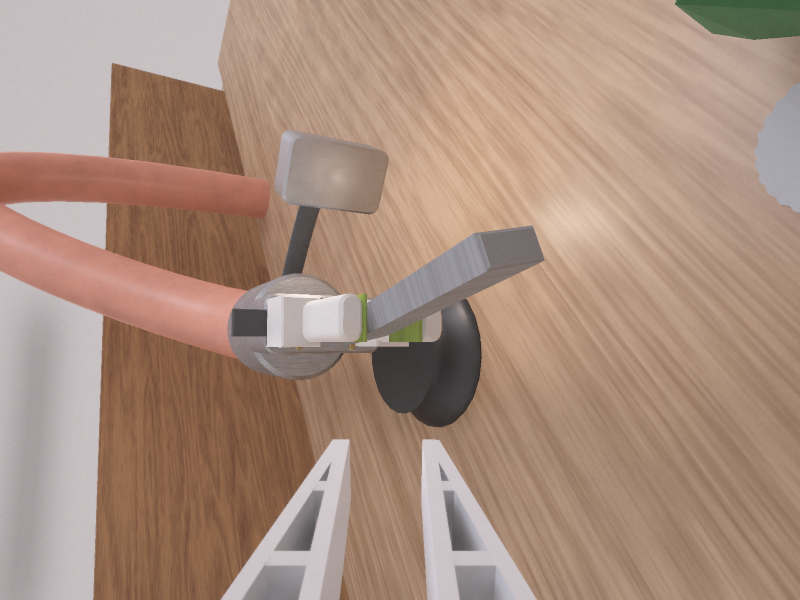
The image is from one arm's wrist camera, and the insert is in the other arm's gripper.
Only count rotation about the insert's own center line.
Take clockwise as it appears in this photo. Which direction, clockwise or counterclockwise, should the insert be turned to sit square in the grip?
Clockwise
